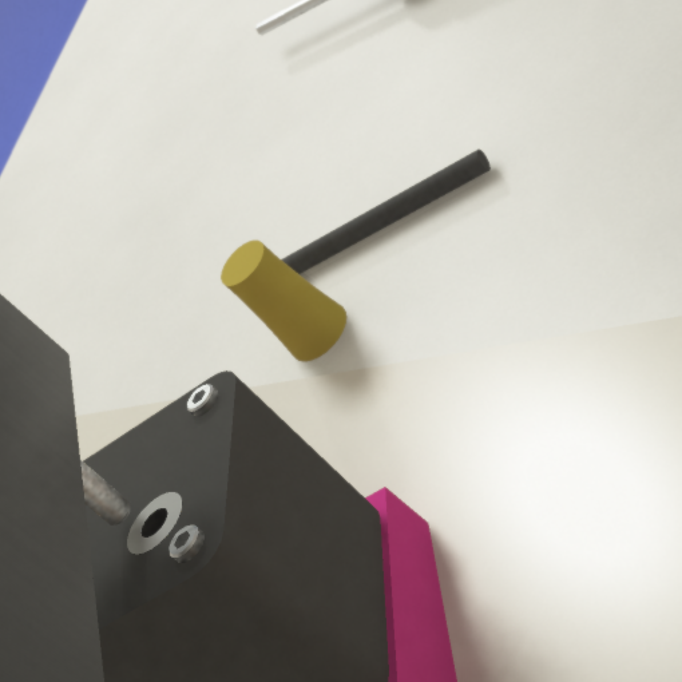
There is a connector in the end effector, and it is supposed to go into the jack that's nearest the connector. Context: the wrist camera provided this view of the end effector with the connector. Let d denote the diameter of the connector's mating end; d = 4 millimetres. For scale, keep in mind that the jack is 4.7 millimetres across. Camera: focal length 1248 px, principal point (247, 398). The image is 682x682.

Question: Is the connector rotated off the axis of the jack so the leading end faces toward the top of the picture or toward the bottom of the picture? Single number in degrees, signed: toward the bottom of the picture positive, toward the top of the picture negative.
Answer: 1
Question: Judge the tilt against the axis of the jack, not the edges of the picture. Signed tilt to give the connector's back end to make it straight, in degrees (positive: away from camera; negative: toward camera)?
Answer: -6°
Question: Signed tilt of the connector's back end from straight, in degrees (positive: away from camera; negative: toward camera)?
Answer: +6°
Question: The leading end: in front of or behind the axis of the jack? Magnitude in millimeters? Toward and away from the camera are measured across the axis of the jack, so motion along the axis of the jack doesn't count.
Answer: 5 mm behind
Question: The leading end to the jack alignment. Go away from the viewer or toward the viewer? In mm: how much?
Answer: 5 mm toward
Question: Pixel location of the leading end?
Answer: (123, 516)
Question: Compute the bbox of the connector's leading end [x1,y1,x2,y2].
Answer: [115, 507, 130, 524]
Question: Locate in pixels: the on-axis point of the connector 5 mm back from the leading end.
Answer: (95, 492)
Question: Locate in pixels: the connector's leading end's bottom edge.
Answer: (116, 524)
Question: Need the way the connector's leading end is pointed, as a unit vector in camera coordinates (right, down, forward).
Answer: [0.68, 0.64, 0.37]
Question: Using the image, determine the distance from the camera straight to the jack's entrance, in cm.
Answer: 16.3 cm
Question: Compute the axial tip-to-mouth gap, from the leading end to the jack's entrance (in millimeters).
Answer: 2
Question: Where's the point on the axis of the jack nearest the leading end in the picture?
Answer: (144, 514)
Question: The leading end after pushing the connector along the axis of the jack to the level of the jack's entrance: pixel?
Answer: (132, 523)
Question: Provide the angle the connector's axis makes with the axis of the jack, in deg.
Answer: 6
